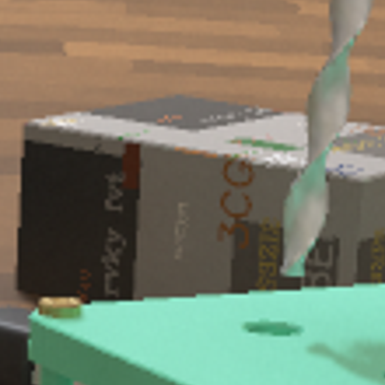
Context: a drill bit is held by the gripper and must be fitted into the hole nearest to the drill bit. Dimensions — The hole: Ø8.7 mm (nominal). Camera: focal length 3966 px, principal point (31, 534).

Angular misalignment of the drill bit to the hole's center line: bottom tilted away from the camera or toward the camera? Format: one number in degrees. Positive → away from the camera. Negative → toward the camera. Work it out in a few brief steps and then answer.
If it were straight, the drill bit would be seen about 79° from end-on
It's seen about 87° from end-on
Its upper end leans 87 - 79 = 8° away from the camera, so its bottom points toward the camera
Final answer: -8

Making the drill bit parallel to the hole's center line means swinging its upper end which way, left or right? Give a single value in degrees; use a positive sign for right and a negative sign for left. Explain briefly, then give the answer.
Bottom at (290, 275)
30 mm back along its center line: (334, 77)
If it were straight, that would be at (304, 76)
The difference has a component of 30.4 px right
At about 6.75 px/mm, that's 30.4 / 6.75 = 4.5 mm
Its upper end leans asin(4.5 / 30) = 9° that way, so its bottom points left
Final answer: -9

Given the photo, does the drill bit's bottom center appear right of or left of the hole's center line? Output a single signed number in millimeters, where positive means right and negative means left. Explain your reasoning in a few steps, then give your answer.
Bottom at (290, 275), hole at (272, 328)
Gap along the axis ≈ 8.4 mm
Pushed straight in, it lands at (287, 330)
Its miss has a component of 14.9 px right
Scale that way ≈ 6.66 px/mm
Offset = 14.9 / 6.66 = 2.2 mm
Final answer: 2.2
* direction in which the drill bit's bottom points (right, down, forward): [-0.21, 0.97, 0.13]
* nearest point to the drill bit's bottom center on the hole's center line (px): (276, 273)
